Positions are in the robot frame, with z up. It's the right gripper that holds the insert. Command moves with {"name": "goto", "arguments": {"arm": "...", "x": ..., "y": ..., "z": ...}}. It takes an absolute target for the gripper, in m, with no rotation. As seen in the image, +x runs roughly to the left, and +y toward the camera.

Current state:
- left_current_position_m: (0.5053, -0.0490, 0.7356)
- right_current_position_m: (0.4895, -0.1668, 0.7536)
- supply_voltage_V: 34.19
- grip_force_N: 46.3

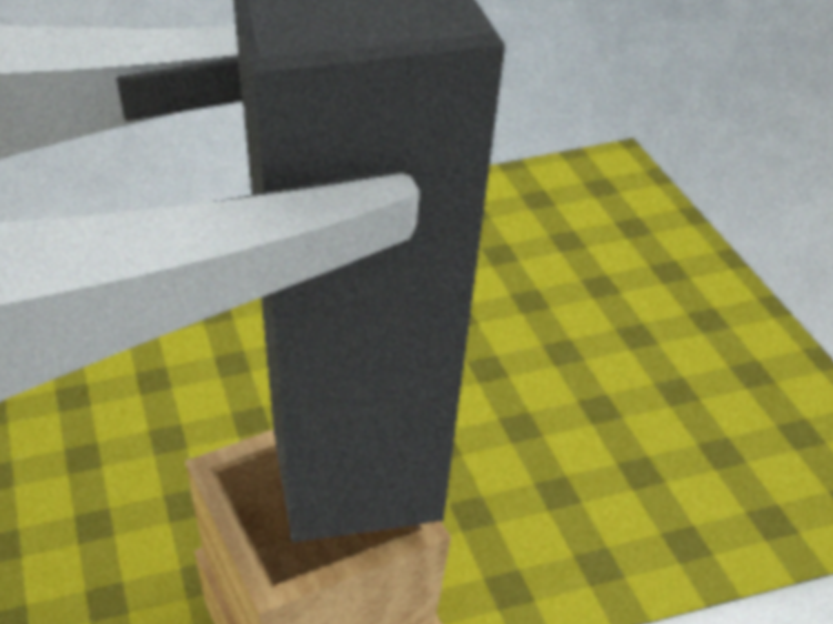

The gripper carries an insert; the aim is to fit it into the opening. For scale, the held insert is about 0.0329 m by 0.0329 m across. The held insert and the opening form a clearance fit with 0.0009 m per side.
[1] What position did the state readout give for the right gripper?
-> (0.4895, -0.1668, 0.7536)

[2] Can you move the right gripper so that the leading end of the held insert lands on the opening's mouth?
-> {"name": "goto", "arguments": {"arm": "right", "x": 0.4991, "y": -0.1646, "z": 0.7502}}

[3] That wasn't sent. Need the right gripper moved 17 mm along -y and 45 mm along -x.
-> {"name": "goto", "arguments": {"arm": "right", "x": 0.4445, "y": -0.1838, "z": 0.7536}}

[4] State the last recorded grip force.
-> 46.3 N
